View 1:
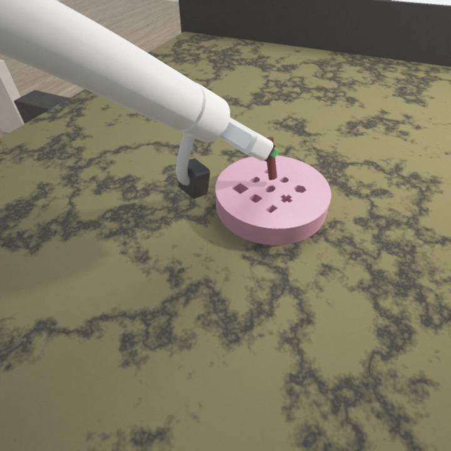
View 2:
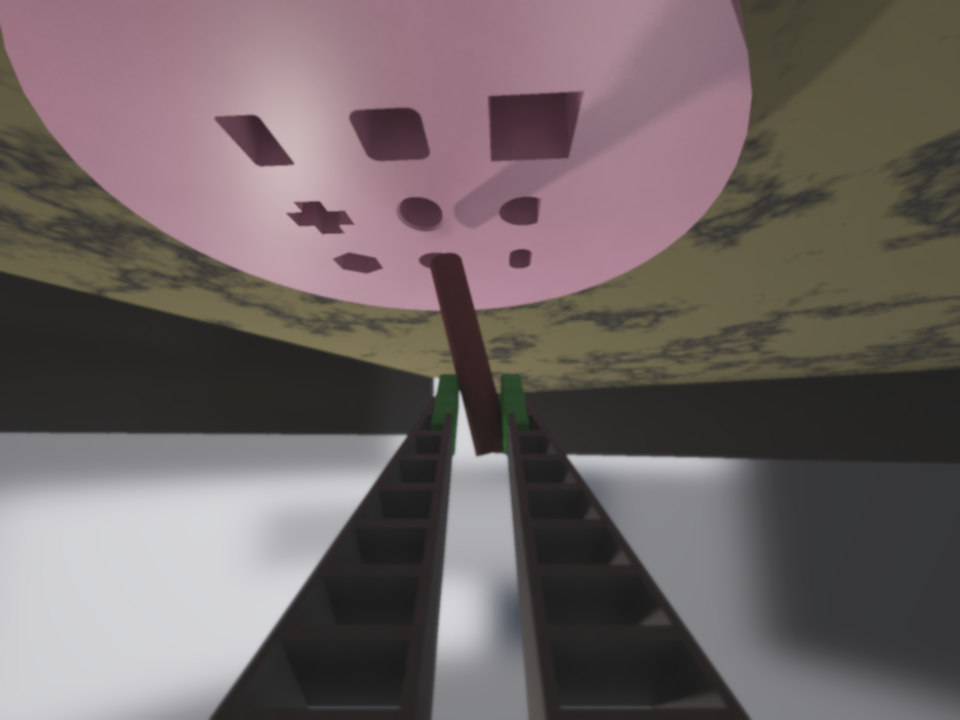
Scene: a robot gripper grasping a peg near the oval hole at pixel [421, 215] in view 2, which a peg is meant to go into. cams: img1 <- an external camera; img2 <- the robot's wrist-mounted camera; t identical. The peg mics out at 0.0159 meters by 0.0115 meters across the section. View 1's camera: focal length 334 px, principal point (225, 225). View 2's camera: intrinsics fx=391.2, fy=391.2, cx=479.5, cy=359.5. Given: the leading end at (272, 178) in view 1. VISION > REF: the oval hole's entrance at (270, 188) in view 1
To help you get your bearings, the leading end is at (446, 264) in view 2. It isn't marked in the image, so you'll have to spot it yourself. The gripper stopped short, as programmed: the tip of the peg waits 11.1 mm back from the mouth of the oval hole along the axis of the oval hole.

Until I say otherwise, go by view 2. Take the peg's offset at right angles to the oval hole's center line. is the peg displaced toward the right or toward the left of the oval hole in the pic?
toward the right
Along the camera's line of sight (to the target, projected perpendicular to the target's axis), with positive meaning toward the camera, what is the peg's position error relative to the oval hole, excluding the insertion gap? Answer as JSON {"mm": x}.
{"mm": -11.1}
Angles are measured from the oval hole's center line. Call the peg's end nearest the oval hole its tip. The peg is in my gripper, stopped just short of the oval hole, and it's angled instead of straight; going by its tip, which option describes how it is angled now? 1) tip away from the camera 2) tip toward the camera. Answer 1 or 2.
1
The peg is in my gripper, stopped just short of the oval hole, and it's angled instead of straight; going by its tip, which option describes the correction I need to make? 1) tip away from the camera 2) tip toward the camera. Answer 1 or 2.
2
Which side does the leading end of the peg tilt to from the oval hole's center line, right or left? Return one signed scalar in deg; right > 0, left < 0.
-14
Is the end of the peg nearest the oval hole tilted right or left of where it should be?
left
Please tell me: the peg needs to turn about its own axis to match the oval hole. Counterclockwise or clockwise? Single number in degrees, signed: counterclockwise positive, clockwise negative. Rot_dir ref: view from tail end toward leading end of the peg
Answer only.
3
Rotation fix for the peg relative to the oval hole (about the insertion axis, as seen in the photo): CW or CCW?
CCW
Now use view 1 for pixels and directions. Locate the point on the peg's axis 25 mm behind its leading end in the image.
(271, 163)
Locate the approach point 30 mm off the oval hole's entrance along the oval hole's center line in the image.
(271, 173)
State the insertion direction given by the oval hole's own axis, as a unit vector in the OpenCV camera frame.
[0.01, 0.70, 0.71]
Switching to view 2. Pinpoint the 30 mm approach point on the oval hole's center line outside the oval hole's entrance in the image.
(418, 304)
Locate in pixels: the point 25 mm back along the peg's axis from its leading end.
(463, 331)
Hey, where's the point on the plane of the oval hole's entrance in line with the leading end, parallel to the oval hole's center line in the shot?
(446, 234)
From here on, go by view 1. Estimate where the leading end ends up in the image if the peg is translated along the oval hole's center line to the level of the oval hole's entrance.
(272, 183)
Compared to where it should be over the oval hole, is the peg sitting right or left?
right
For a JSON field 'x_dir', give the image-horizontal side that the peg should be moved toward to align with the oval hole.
left
